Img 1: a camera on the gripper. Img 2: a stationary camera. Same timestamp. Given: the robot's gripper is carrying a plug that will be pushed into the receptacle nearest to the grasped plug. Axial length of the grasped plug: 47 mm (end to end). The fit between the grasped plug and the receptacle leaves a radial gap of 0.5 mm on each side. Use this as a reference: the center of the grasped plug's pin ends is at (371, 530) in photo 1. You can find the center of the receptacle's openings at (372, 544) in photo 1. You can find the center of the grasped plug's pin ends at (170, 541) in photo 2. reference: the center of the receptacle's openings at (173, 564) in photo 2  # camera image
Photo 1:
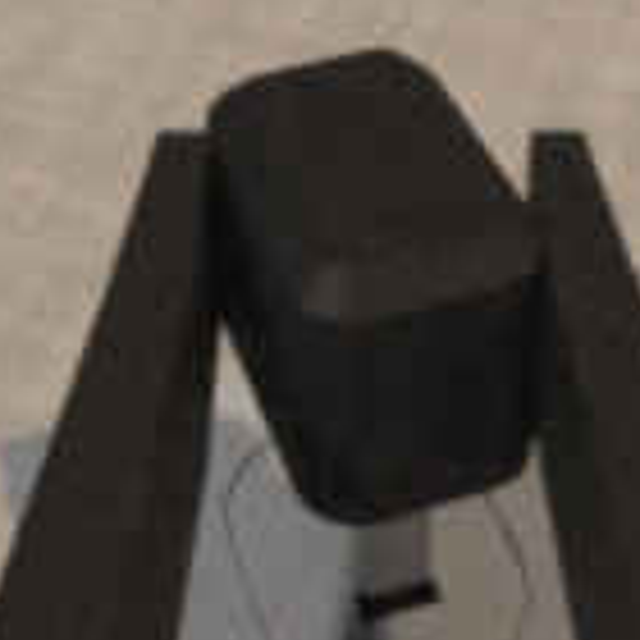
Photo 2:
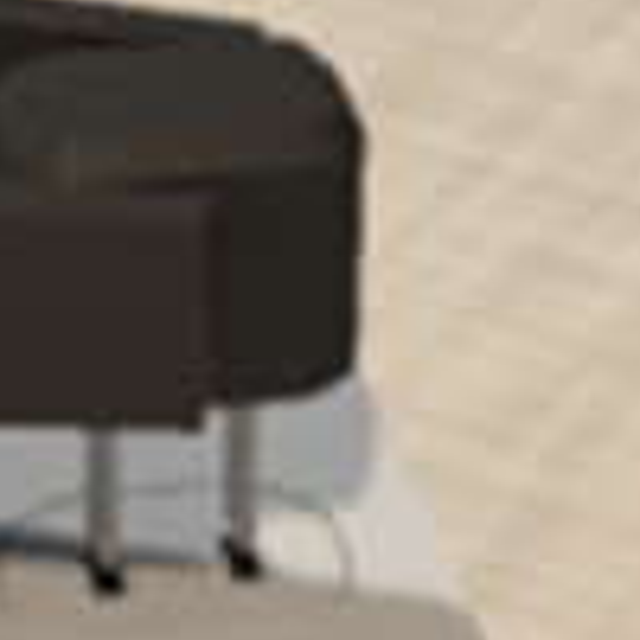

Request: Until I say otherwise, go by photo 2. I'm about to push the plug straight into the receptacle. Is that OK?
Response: Yes. It's lined up and straight, so guide it straight in.
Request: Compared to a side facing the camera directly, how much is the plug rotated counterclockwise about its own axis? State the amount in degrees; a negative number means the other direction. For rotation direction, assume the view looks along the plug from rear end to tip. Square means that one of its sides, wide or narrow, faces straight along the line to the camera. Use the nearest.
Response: 12
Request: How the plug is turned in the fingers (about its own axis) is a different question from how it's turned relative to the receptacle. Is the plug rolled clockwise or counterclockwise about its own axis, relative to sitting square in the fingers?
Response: counterclockwise
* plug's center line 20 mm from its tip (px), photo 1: (369, 383)
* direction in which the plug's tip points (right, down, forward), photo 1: [0.05, 0.86, 0.52]
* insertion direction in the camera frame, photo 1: [0.05, 0.86, 0.51]
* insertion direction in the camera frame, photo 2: [-0.06, 0.88, 0.48]
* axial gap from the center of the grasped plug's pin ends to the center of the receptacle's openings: 2 mm
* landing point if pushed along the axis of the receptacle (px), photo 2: (170, 563)
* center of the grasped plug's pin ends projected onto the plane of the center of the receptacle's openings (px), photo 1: (371, 546)
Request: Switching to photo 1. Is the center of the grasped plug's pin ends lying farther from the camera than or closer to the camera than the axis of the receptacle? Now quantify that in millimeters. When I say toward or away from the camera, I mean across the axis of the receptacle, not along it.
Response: 0 mm
